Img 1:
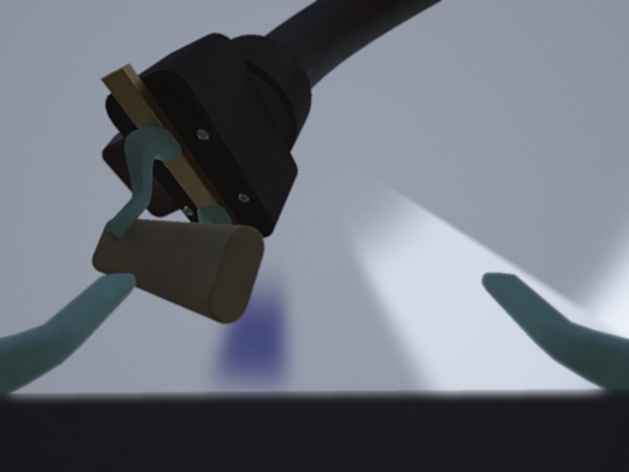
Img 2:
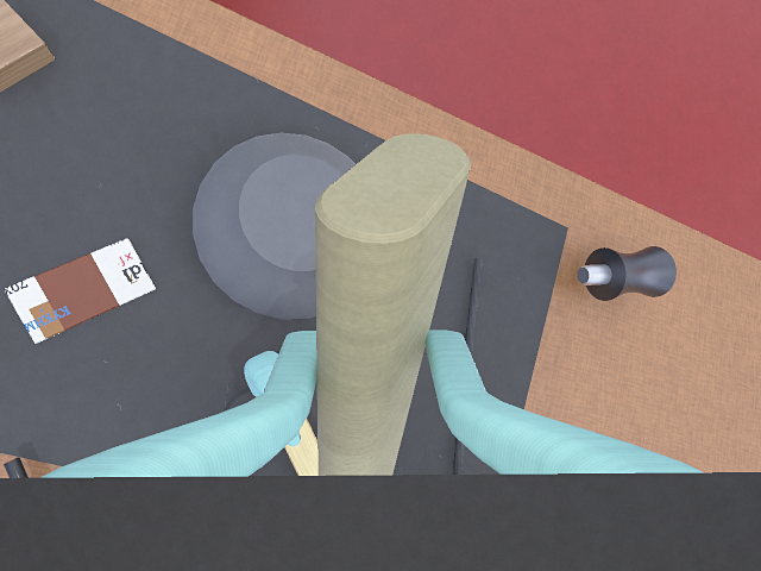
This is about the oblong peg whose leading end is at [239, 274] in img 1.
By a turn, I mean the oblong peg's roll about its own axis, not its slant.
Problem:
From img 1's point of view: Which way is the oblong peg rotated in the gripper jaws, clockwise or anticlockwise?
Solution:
Anticlockwise
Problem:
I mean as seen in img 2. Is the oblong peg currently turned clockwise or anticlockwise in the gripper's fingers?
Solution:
Clockwise
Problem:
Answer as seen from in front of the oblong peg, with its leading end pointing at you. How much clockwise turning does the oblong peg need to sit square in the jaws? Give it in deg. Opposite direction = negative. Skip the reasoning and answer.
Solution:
27.5
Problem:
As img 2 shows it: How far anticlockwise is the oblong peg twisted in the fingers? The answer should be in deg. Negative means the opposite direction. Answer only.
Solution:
-27.5
